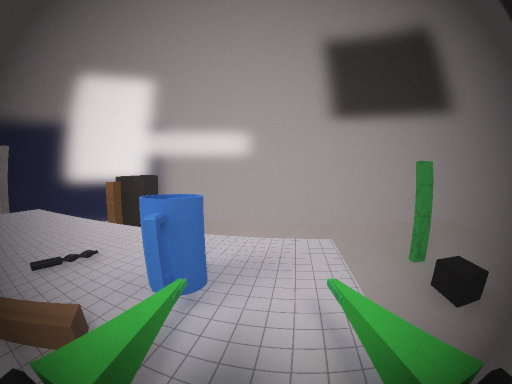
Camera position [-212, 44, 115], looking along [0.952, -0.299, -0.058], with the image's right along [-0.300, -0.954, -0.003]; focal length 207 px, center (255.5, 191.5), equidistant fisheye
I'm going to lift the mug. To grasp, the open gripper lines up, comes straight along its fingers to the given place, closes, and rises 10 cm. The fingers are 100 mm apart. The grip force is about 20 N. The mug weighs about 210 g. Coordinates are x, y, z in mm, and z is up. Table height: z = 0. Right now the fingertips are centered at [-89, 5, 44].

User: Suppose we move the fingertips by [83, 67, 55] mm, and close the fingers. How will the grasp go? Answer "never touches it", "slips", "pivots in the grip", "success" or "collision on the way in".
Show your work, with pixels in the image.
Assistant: Open fingertips: [124, 197] and [214, 197]
Their height above the table: 99 mm
Way in: clear.
The fingers overlap it by 14 mm from their tips.
They meet a corner or a slope.
That's too steep for friction to hold.
Answer: slips

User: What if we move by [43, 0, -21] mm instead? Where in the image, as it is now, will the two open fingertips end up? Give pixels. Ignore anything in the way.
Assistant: [189, 280] and [297, 282]

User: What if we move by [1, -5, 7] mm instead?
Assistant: [192, 272] and [332, 271]

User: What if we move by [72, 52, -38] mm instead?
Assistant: [145, 282] and [235, 291]

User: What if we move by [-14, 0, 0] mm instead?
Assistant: [187, 291] and [339, 289]
